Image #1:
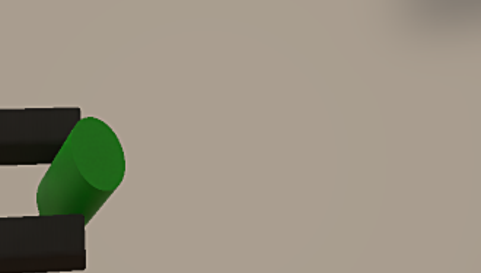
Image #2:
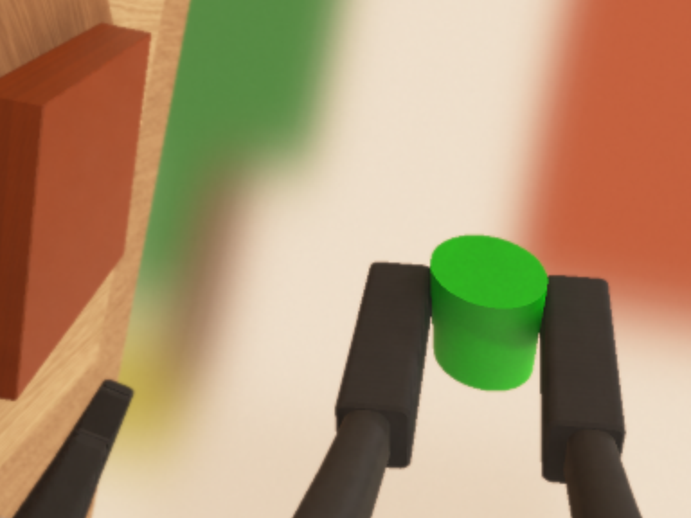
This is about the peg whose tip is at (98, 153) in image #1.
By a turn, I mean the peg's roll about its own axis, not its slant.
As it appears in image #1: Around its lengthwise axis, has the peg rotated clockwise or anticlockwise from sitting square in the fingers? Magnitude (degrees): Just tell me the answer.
anticlockwise, 12°
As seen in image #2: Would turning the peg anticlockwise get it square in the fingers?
yes
